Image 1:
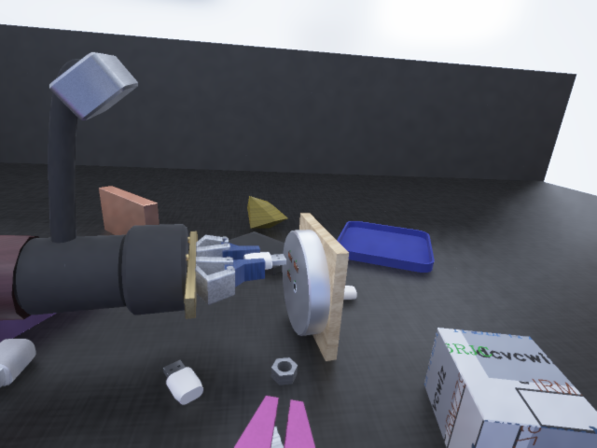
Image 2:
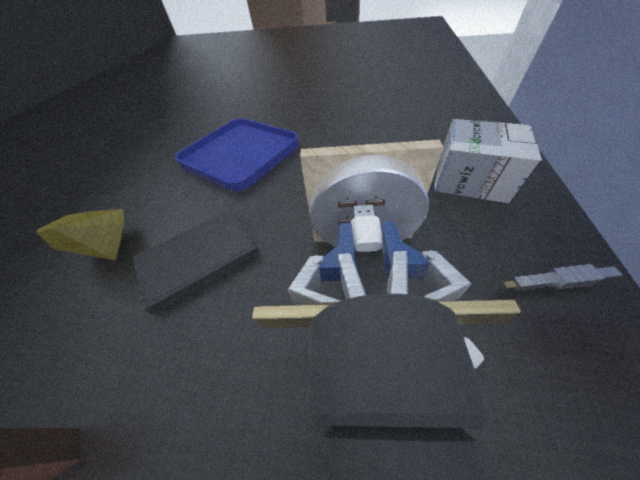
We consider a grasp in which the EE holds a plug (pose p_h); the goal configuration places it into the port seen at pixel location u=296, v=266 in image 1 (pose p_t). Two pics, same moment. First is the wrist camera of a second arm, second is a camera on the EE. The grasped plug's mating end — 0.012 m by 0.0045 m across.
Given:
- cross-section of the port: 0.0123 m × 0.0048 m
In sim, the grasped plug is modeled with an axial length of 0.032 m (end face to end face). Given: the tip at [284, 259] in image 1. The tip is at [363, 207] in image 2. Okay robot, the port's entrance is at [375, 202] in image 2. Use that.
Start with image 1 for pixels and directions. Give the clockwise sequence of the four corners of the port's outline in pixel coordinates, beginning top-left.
[294, 260], [298, 267], [297, 273], [293, 266]
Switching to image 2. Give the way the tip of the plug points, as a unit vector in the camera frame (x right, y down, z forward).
[0.01, -0.79, 0.61]
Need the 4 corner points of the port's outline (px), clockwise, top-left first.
[366, 200], [384, 199], [383, 205], [365, 205]
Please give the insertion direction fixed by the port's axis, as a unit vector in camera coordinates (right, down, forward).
[0.01, -0.79, 0.62]
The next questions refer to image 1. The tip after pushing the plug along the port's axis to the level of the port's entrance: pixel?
[293, 258]
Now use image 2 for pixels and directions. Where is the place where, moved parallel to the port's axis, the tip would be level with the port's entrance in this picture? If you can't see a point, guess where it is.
[361, 200]
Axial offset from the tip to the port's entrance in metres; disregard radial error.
0.007 m
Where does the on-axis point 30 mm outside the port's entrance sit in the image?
[381, 237]
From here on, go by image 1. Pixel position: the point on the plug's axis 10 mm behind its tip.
[272, 260]
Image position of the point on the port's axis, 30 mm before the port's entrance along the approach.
[258, 269]
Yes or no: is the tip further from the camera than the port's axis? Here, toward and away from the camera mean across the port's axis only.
yes
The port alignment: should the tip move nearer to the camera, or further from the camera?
nearer
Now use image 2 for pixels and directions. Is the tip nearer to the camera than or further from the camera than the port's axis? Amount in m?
0.005 m nearer
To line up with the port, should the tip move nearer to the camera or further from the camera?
further
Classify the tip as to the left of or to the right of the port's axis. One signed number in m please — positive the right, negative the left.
-0.008
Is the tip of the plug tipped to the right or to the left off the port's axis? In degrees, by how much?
0.0°
